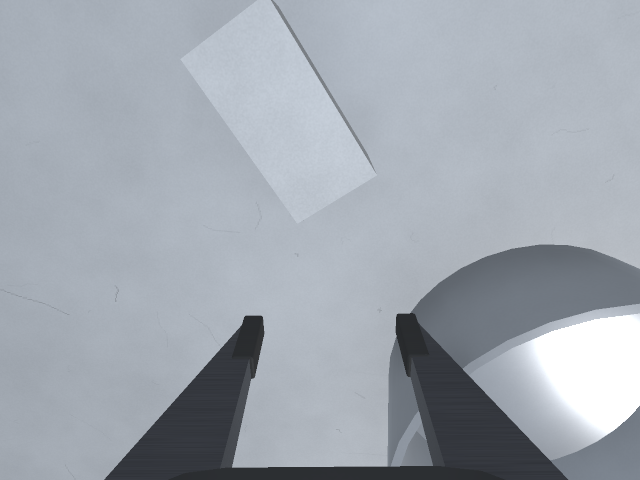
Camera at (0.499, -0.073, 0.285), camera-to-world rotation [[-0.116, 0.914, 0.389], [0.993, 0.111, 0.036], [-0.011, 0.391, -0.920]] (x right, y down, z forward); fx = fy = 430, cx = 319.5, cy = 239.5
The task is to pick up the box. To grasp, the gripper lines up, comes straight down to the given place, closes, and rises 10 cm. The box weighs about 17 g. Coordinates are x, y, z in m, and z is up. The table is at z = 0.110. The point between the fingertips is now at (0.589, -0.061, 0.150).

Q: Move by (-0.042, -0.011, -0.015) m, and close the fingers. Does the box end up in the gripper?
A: No

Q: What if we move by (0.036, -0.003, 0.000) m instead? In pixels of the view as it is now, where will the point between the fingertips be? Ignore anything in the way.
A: (310, 397)
